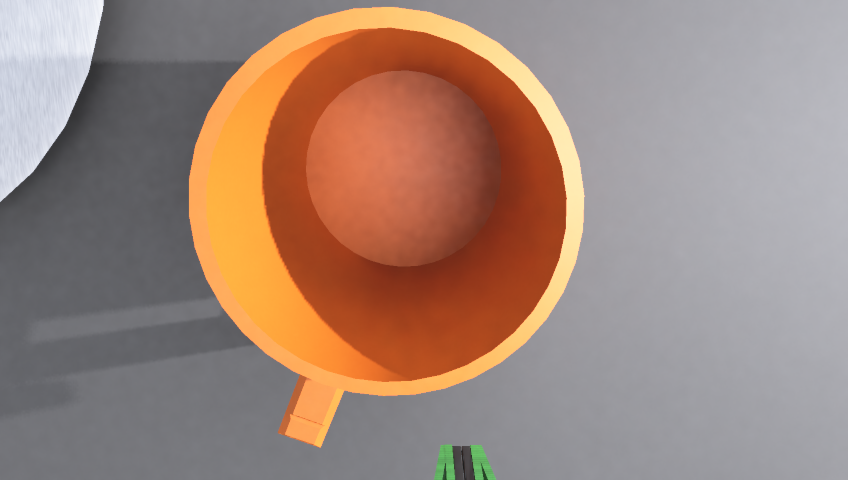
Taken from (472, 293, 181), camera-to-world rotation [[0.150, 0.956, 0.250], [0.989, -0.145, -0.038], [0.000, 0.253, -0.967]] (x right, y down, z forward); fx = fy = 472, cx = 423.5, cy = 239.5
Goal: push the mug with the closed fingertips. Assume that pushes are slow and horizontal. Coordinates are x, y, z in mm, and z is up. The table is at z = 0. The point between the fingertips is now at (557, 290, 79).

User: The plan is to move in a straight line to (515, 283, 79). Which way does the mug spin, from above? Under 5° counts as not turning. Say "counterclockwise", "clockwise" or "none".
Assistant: none

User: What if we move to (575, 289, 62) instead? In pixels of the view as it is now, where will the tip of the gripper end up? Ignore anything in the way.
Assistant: (462, 470)

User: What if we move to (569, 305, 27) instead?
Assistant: (496, 381)
